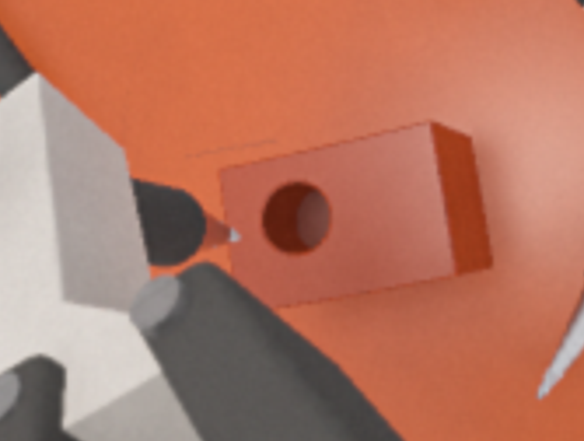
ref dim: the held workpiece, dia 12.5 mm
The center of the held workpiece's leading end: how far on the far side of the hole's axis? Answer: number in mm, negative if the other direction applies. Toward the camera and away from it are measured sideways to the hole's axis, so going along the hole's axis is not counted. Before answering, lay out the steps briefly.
Leading end at (236, 236), hole at (295, 218)
Gap along the axis ≈ 37.3 mm
Pushed straight in, it lands at (303, 236)
Its miss has a component of 8.8 px nearer to the camera
Scale that way ≈ 4.66 px/mm
Offset = 8.8 / 4.66 = 1.9 mm
So: -1.9

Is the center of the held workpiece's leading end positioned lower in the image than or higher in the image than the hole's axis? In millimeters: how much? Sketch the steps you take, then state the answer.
Leading end at (236, 236), hole at (295, 218)
Gap along the axis ≈ 37.3 mm
Pushed straight in, it lands at (303, 236)
Its miss has a component of 18.3 px toward the bottom of the picture
Scale that way ≈ 4.88 px/mm
Offset = 18.3 / 4.88 = 3.8 mm
So: 3.8 mm lower

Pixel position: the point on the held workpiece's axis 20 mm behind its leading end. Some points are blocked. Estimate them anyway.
(190, 230)

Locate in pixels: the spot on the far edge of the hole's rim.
(261, 217)

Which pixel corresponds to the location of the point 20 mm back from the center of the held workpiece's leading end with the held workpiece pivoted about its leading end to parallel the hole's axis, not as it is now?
(190, 236)

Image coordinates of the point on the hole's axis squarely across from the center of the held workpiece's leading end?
(227, 215)
